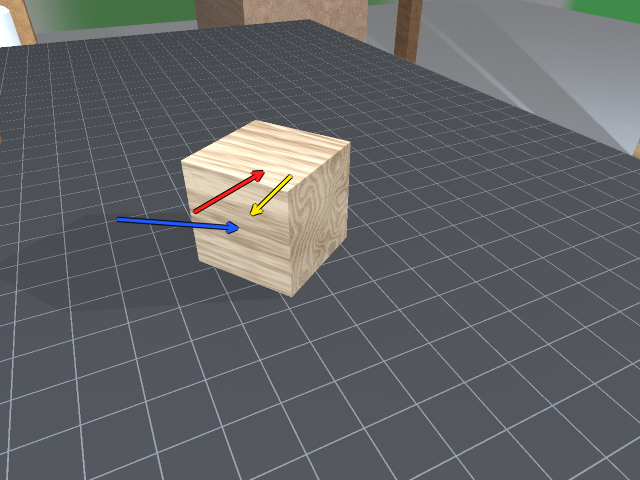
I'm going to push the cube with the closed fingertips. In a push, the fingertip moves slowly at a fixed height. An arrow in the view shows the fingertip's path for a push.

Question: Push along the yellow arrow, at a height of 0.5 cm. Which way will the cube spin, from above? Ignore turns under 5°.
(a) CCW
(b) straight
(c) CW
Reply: a
